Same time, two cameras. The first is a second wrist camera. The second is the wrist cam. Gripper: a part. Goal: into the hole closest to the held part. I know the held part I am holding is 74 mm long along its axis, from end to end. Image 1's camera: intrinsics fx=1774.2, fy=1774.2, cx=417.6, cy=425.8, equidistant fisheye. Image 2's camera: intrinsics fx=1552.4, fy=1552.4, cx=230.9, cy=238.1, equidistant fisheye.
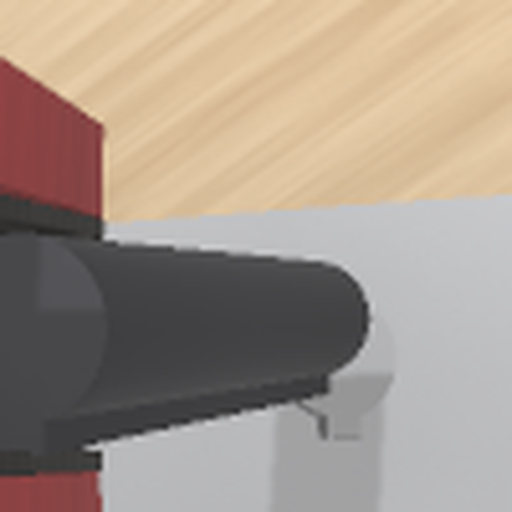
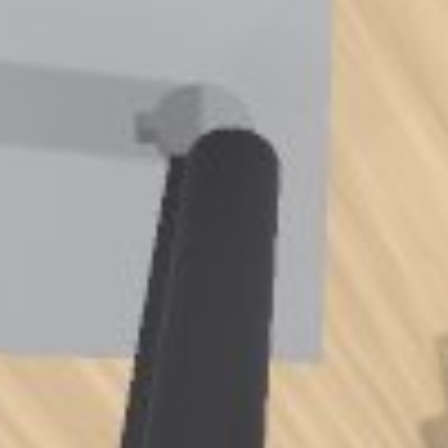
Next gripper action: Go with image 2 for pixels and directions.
Turn the part 2° counterclockwise, as seen from its tail end. Shift the part 4.3 mm left. Then slide it straight in.
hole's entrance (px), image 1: [335, 358]
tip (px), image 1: [313, 318]
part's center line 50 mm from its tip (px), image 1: [147, 324]
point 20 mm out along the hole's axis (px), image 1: [287, 364]
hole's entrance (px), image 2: [202, 129]
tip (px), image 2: [232, 168]
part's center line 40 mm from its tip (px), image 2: [211, 373]
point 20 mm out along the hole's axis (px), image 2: [190, 214]
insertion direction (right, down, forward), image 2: [0.05, -0.55, 0.84]
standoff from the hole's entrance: 9.3 mm
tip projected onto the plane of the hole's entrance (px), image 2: [236, 131]
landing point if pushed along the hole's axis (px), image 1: [335, 317]
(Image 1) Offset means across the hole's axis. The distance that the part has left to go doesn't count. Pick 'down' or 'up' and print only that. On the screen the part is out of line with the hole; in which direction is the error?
up
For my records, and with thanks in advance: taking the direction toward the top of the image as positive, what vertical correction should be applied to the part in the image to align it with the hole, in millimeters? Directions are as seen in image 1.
-4.3 mm
